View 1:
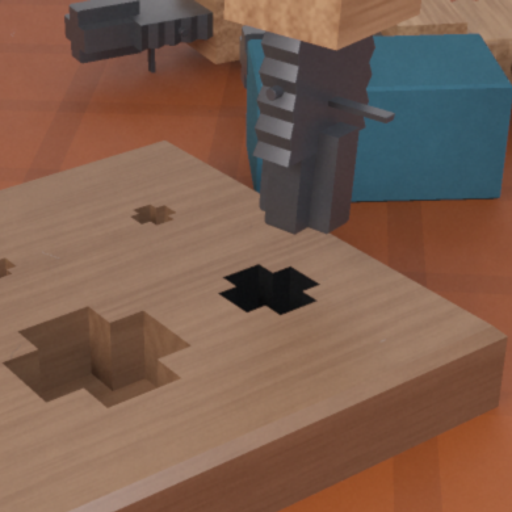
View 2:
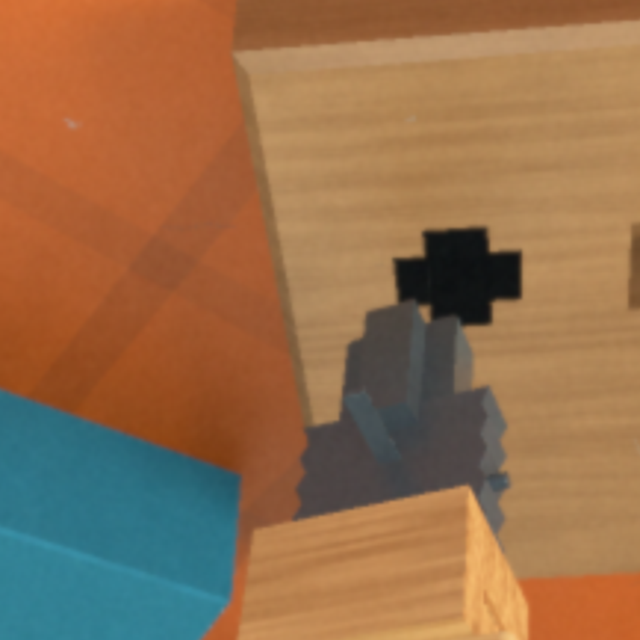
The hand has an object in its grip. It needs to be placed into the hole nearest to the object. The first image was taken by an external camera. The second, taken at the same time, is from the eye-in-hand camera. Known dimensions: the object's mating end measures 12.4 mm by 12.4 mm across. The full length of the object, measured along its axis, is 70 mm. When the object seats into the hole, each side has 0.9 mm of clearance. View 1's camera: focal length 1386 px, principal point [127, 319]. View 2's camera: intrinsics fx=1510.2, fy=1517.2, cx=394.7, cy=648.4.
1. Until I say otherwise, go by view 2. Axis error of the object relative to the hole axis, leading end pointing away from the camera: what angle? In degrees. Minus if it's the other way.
0.5
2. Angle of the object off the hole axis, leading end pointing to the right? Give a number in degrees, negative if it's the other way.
3.2
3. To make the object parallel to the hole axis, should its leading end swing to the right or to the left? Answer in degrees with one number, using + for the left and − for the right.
3.2
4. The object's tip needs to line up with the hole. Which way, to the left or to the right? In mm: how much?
Right, 5.3 mm
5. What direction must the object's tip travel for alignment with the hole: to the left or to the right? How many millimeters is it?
Right, 5.3 mm
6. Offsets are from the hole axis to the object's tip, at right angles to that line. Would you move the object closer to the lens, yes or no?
No
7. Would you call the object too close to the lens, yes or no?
Yes
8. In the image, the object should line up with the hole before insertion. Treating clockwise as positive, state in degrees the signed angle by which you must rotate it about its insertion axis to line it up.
+15.8°
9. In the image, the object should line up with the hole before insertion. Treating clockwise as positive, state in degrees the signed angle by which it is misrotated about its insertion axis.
-15.8°
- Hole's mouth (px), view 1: [269, 288]
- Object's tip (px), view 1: [303, 216]
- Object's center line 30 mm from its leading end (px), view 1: [322, 19]
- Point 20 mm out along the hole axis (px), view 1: [272, 168]
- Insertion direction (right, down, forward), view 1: [0.03, 0.85, 0.52]
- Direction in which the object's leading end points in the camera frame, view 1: [-0.02, 0.87, 0.50]
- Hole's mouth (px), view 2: [458, 279]
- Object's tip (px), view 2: [410, 345]
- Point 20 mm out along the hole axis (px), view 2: [462, 410]
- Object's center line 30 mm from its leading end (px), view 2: [394, 565]
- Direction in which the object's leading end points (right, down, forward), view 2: [0.06, -0.81, 0.58]
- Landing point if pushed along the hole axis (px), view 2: [410, 275]
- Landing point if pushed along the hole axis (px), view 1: [300, 281]
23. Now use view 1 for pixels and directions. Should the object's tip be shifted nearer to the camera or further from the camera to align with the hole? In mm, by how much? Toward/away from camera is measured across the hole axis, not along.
Nearer, 2.7 mm
